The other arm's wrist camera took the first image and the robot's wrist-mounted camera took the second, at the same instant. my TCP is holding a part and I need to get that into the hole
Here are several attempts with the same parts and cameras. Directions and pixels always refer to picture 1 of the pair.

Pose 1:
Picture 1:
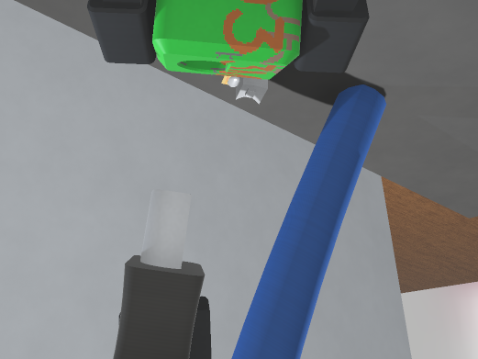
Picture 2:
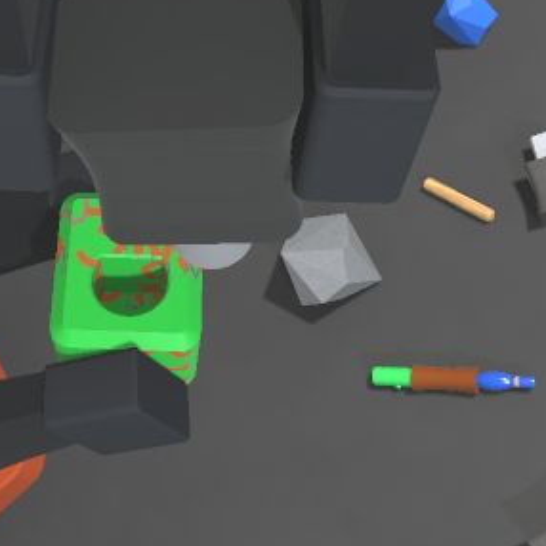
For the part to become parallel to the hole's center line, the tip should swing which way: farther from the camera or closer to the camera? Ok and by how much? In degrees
8° closer
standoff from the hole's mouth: 24 mm

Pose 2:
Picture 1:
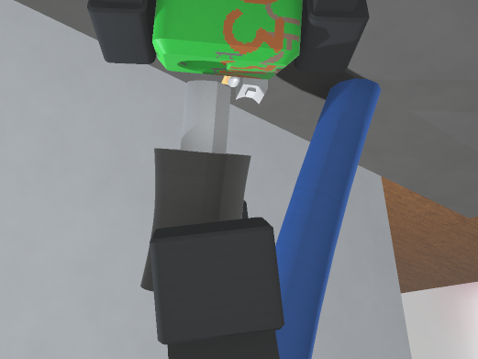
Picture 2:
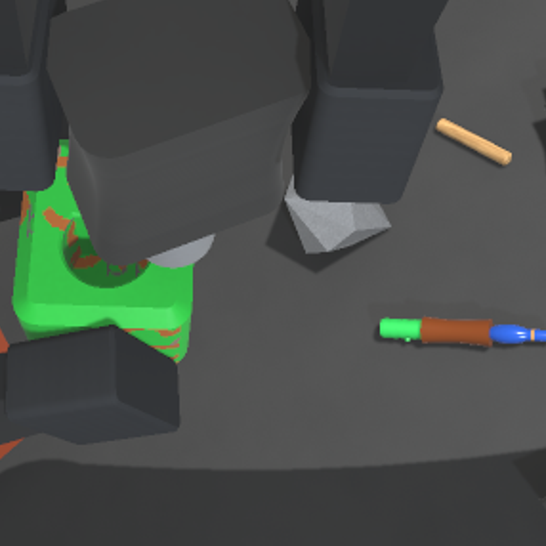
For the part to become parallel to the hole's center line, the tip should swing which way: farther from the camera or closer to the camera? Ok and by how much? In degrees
0°
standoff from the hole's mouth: 2 mm

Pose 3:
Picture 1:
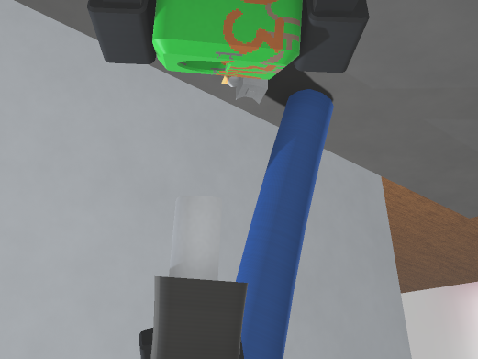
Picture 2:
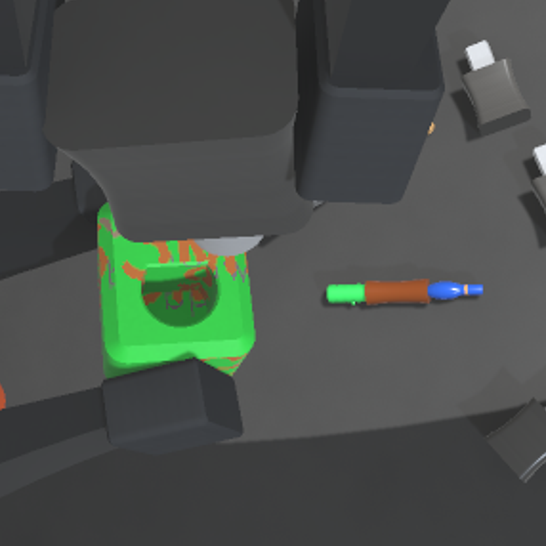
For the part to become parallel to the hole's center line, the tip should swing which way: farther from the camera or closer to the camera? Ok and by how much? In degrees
15° closer
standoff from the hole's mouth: 24 mm

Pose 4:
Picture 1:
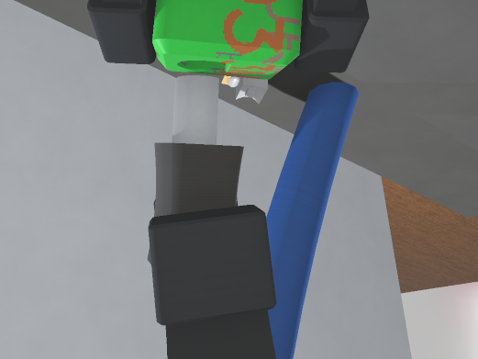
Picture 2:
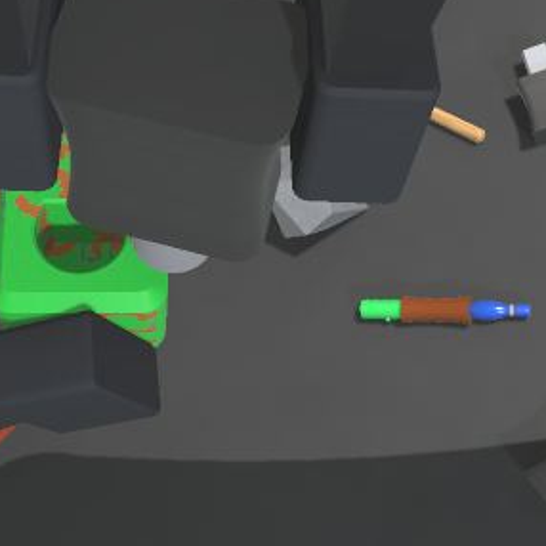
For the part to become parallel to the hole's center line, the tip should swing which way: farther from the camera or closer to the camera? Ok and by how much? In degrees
0°
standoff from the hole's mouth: 1 mm

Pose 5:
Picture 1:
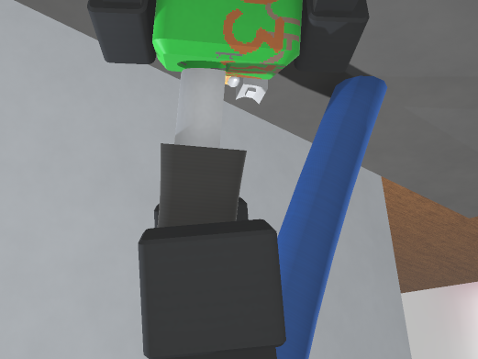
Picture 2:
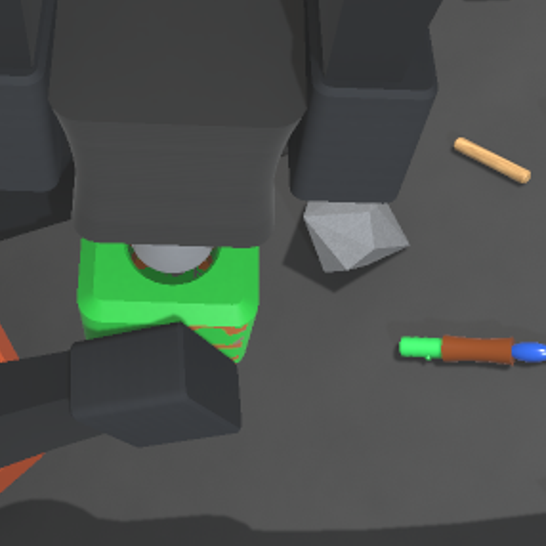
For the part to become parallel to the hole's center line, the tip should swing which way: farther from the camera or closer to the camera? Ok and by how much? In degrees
0°
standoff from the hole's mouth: 1 mm
